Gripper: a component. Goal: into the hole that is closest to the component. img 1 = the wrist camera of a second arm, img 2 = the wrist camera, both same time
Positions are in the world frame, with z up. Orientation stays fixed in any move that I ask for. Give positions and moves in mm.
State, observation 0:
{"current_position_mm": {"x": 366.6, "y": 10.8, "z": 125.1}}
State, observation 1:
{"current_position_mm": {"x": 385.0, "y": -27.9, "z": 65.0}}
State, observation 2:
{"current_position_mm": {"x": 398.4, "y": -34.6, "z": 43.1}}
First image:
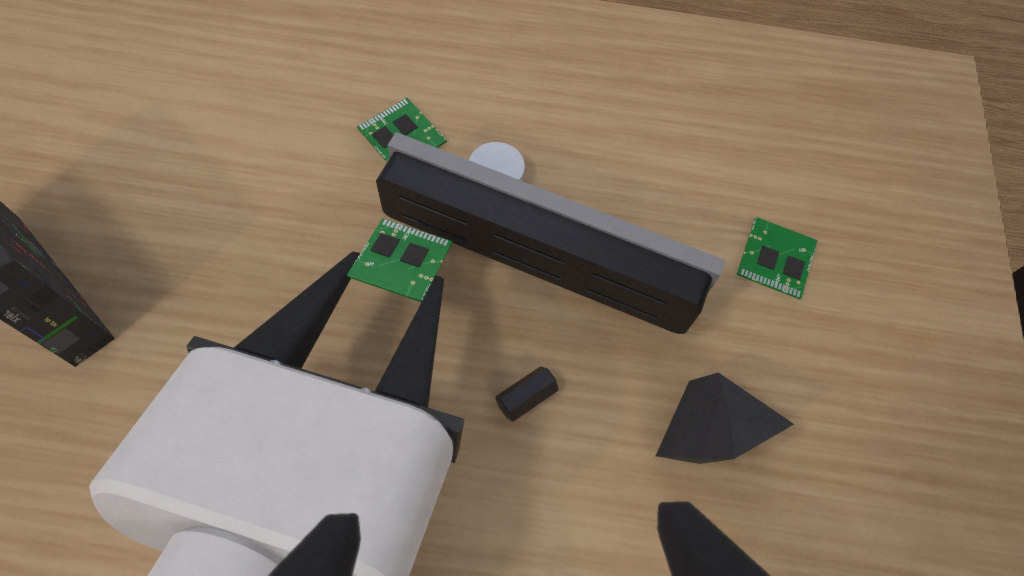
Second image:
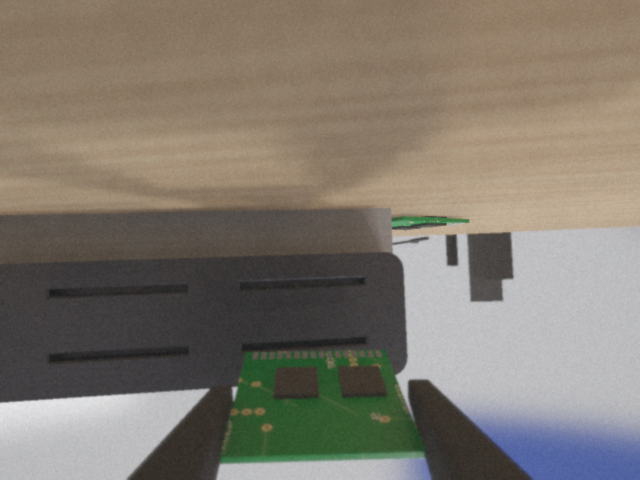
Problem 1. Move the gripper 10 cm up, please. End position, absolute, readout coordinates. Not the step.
{"x": 398.4, "y": -34.6, "z": 143.1}
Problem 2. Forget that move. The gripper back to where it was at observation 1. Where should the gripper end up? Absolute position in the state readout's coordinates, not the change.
{"x": 385.0, "y": -27.9, "z": 65.0}
